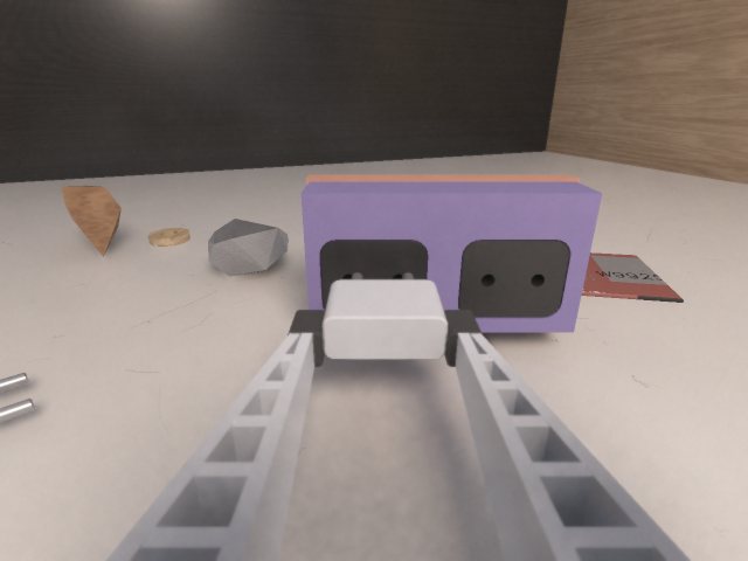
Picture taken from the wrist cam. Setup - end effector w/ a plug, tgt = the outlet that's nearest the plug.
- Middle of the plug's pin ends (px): (382, 277)
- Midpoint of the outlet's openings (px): (373, 280)
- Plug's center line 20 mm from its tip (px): (383, 300)
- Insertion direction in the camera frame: [0.00, -0.39, 0.92]
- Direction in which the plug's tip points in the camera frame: [0.00, -0.40, 0.92]
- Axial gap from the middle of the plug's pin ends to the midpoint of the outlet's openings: 1.1 mm
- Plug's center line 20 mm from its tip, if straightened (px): (383, 300)
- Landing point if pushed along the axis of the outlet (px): (382, 276)
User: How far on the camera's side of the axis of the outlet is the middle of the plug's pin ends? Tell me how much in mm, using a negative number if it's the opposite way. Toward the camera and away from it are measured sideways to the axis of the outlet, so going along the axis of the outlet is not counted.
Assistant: 1.6
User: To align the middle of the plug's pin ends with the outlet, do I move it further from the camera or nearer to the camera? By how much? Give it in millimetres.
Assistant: Further, 1.6 mm
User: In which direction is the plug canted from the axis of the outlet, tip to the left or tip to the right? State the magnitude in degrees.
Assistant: 0 degrees
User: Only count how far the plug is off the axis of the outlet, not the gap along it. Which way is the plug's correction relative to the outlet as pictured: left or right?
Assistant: Left
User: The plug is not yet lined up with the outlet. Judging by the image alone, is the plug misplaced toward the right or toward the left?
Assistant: Toward the right
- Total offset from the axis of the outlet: 3.7 mm
